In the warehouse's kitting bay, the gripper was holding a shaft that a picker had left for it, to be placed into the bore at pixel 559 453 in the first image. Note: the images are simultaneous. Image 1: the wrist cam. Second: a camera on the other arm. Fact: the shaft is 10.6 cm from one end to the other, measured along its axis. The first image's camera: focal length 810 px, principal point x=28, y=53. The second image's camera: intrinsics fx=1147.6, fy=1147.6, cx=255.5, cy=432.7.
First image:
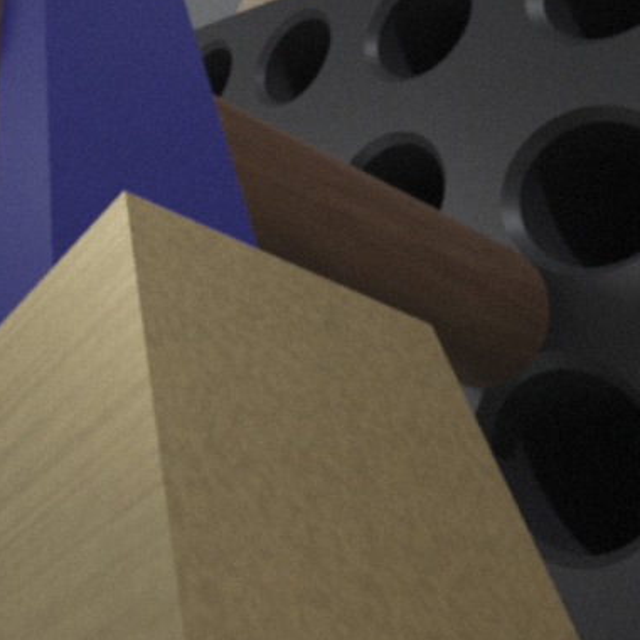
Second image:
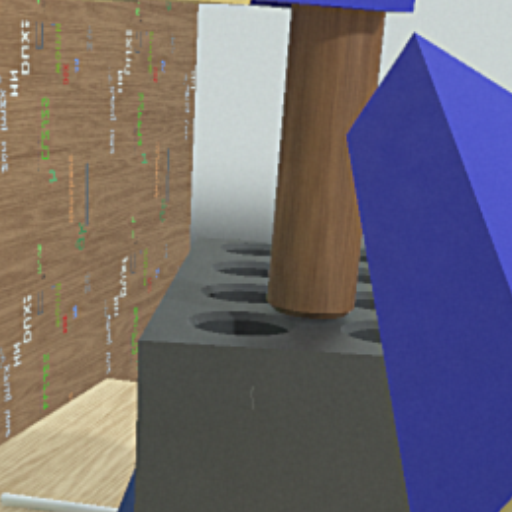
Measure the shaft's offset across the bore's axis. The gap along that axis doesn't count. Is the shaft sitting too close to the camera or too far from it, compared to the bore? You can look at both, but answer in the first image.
Too far
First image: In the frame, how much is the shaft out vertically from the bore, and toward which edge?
15 mm, toward the top edge
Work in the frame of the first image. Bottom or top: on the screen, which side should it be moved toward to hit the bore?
bottom
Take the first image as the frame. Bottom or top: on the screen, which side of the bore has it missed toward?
top
